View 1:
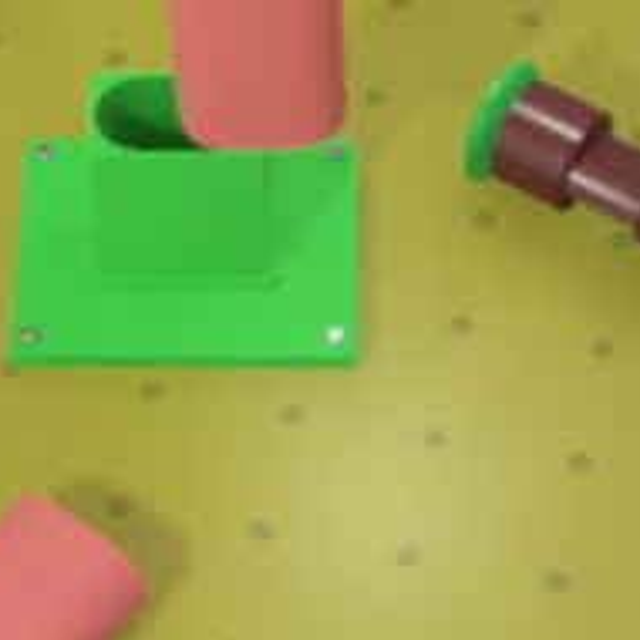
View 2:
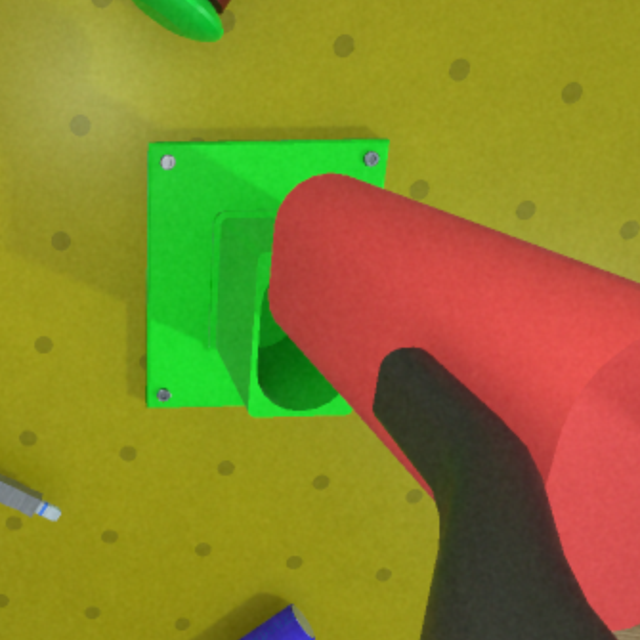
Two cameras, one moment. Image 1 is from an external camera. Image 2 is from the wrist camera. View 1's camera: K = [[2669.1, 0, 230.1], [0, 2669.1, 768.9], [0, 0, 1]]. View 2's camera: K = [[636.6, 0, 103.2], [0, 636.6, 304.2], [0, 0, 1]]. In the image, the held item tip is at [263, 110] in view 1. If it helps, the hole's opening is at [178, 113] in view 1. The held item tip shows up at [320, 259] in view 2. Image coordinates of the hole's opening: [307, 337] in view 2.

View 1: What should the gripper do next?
Swing the held item's back end 2.6° right and 3.1° away from the camera, pivoting on its tip. Move the held item 20.3 mm left and 1.7 mm away from the camera. Then push it straight in.

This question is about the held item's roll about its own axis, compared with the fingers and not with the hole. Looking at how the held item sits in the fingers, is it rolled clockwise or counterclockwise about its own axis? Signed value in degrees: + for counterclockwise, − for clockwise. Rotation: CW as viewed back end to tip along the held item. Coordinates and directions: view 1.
-0.1

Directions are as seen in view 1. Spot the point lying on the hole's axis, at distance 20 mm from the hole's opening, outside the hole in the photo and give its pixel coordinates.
[175, 53]

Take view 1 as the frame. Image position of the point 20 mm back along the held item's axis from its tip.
[258, 53]

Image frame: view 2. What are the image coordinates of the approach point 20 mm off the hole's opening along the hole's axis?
[337, 370]

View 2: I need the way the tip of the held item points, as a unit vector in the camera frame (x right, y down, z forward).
[-0.08, -0.35, 0.93]

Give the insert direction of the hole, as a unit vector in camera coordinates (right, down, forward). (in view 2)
[-0.02, -0.31, 0.95]

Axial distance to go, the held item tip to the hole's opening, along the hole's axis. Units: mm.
1.8 mm

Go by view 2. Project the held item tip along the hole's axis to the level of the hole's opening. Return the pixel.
[317, 257]

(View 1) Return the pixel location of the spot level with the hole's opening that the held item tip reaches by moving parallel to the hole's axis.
[263, 116]
